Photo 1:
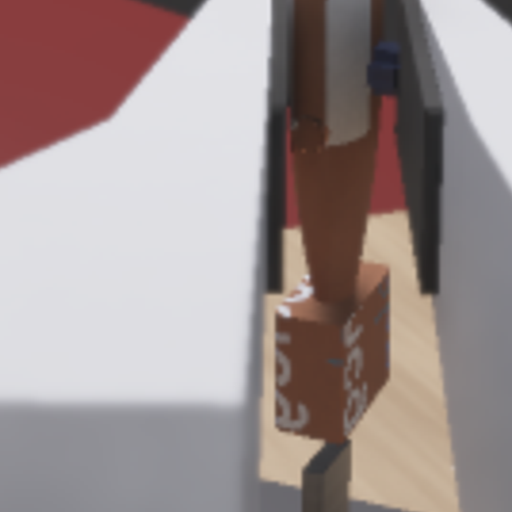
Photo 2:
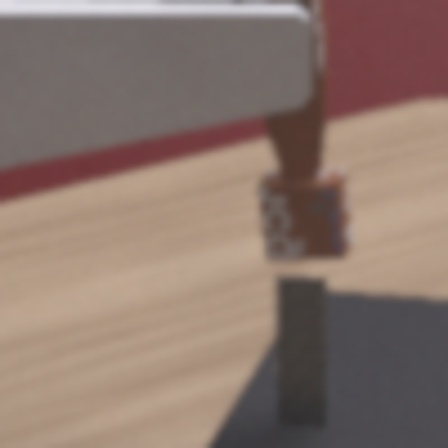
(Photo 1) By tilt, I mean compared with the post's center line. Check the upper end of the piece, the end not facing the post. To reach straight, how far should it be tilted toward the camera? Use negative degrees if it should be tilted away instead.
-5°

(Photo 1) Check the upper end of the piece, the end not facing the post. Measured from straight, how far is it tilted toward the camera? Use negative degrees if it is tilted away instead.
5°

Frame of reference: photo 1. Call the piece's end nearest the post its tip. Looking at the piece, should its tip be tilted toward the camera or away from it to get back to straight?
toward

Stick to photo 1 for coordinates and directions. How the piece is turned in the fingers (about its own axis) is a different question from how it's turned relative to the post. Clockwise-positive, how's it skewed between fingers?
+23°

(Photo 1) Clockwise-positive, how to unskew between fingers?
-23°

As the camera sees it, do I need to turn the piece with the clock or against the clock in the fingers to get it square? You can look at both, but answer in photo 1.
against

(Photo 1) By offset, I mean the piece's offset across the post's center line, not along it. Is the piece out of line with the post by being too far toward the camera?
No

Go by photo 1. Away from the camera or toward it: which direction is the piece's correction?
Toward the camera.

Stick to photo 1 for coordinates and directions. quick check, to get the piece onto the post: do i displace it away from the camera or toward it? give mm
toward the camera, 1.5 mm
